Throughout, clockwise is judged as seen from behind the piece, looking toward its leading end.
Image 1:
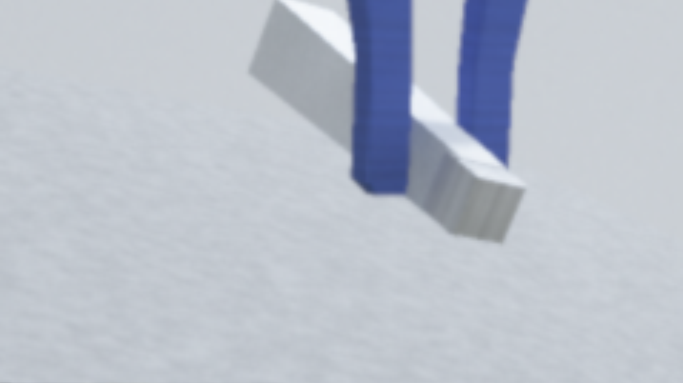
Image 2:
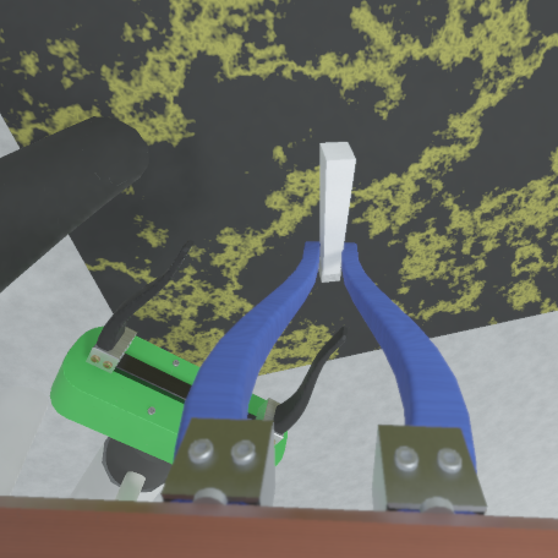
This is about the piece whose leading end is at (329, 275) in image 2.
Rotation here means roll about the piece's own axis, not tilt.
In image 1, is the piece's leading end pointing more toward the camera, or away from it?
Toward

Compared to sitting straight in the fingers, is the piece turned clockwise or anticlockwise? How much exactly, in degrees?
Anticlockwise, 12°
